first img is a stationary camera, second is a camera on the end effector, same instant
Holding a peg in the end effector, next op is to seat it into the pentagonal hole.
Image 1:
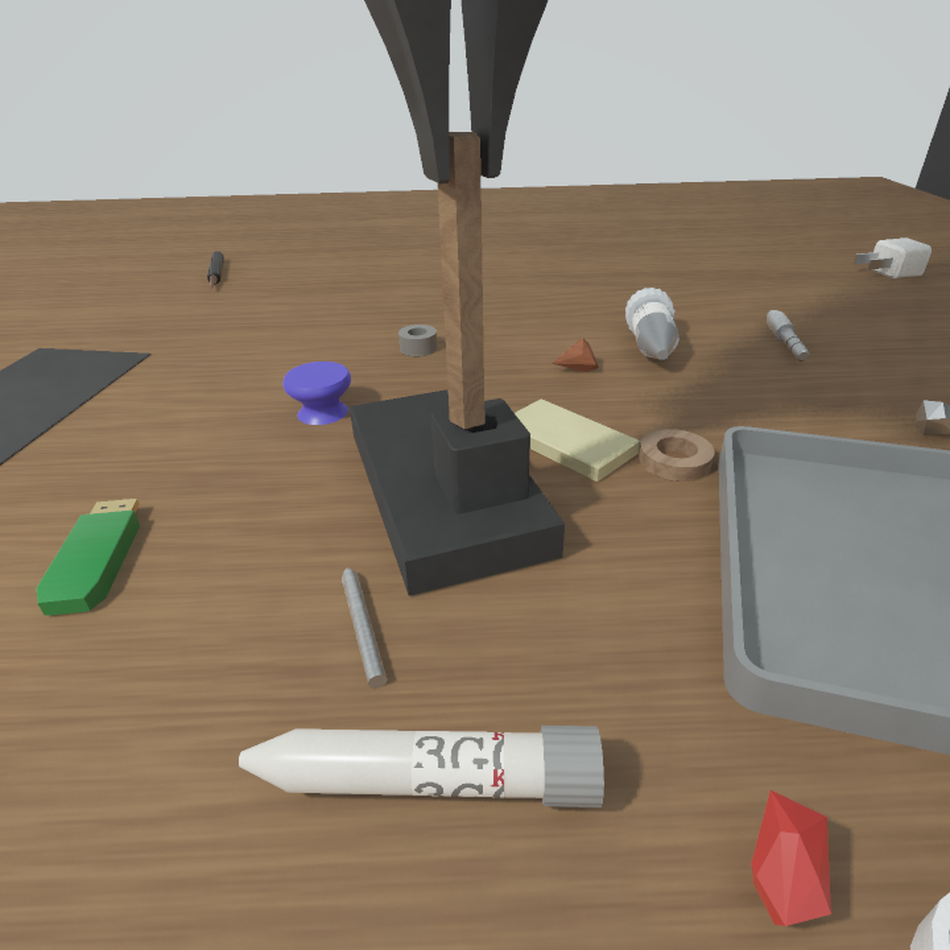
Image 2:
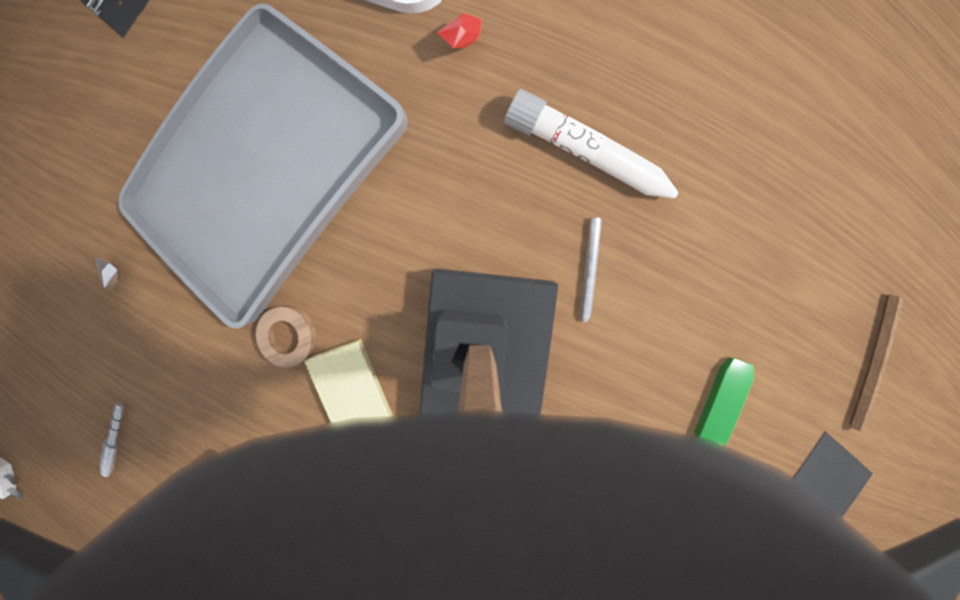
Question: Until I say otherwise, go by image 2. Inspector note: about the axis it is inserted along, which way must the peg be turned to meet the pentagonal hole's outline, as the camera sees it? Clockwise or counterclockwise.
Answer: clockwise

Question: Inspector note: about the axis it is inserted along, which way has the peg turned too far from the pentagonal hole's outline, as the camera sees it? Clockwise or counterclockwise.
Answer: counterclockwise

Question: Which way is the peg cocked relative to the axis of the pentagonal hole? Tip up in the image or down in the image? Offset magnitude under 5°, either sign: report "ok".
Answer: ok

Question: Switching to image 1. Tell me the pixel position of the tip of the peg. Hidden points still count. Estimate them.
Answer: (468, 421)

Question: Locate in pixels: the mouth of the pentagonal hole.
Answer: (479, 422)

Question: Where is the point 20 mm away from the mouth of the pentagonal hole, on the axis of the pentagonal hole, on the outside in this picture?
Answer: (477, 364)

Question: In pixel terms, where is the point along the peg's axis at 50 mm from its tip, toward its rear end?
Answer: (463, 259)

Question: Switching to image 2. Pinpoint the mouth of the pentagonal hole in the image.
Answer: (468, 358)

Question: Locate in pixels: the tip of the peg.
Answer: (480, 358)

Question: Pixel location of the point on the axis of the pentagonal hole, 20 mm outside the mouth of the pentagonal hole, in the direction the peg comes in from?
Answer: (467, 374)

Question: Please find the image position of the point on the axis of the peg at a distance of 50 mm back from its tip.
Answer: (480, 407)

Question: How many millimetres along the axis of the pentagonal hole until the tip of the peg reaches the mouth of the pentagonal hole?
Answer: 1.7 mm

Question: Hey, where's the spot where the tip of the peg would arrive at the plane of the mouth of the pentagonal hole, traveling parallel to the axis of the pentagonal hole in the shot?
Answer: (480, 356)

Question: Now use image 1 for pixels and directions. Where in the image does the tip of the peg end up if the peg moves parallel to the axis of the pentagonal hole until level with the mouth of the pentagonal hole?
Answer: (468, 426)

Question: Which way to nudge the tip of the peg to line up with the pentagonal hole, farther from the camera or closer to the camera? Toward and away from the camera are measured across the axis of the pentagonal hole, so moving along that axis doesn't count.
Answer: farther

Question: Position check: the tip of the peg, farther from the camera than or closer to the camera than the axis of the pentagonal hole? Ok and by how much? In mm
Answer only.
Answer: closer, 2.3 mm

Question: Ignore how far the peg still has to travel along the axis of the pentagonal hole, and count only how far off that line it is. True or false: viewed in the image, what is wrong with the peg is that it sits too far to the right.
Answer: False

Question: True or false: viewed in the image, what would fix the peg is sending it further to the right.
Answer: True
